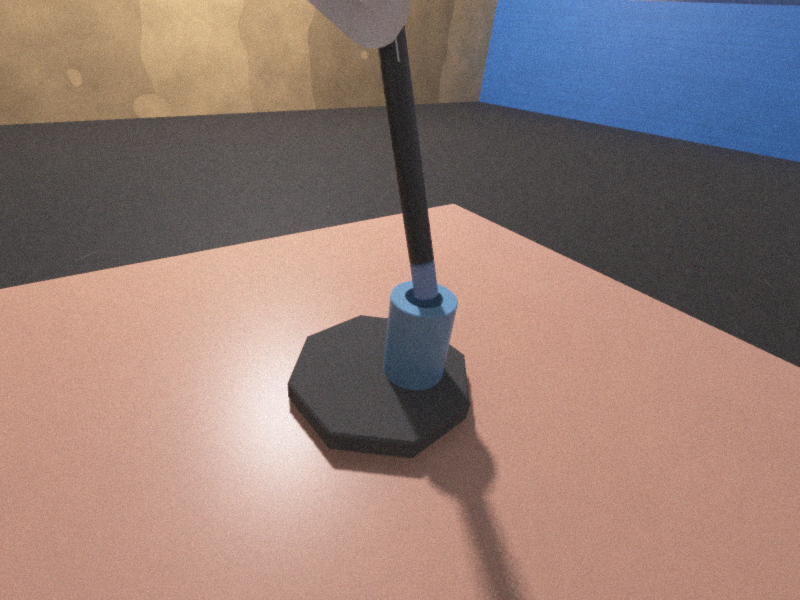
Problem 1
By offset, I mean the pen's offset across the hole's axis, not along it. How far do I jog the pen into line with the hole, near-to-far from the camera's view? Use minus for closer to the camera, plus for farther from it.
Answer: +1.5 mm
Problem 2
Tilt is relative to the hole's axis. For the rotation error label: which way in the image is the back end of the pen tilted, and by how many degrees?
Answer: Left, 16°
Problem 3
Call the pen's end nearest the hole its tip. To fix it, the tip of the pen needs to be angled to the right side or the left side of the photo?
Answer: It needs to be angled to the left side.
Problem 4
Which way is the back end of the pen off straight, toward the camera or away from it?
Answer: Away from the camera, by 10°.
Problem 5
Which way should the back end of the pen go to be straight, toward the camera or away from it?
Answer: Toward the camera, by 10°.
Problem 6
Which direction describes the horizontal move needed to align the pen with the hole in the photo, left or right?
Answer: Left
